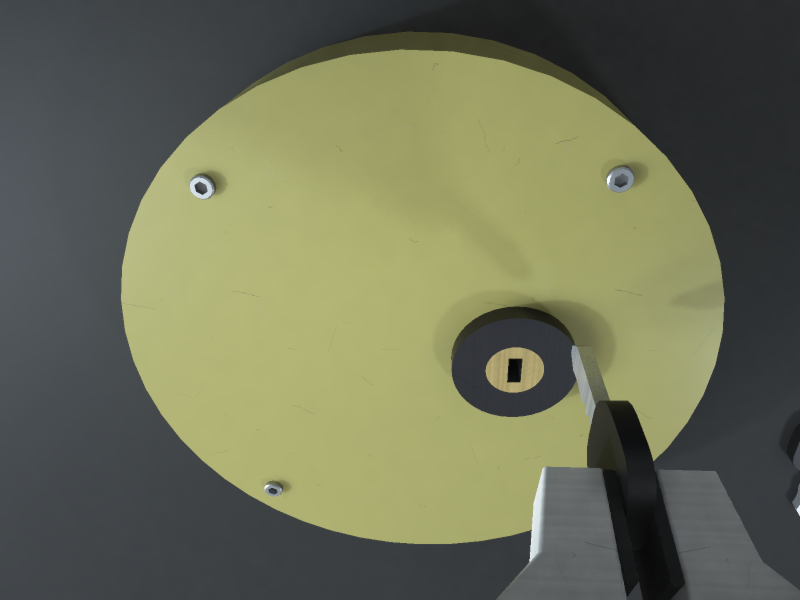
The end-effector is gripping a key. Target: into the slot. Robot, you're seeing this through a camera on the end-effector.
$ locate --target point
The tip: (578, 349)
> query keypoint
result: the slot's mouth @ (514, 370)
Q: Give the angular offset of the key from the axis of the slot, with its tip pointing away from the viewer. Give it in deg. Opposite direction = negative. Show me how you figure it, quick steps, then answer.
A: If it were straight, the key would be seen about 39° from end-on
It's seen about 42° from end-on
Its back end leans 42 - 39 = 3° away from the viewer, so its tip points toward the viewer
Final answer: -3

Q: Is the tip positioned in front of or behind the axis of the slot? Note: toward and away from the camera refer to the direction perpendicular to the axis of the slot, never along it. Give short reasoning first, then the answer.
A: Tip at (578, 349), slot at (514, 370)
Gap along the axis ≈ 6.4 mm
Pushed straight in, it lands at (572, 329)
Its miss has a component of 28.3 px toward the viewer
Scale that way ≈ 3.86 px/mm
Offset = 28.3 / 3.86 = 7.3 mm
Final answer: In front
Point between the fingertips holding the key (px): (619, 489)
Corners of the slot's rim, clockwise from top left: (508, 358), (522, 358), (520, 382), (507, 382)
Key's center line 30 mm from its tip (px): (619, 479)
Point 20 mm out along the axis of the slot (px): (525, 440)
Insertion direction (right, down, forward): [0.07, -0.53, 0.84]
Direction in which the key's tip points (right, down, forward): [0.05, -0.58, 0.81]
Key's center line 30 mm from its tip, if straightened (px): (618, 471)
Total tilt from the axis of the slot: 4°
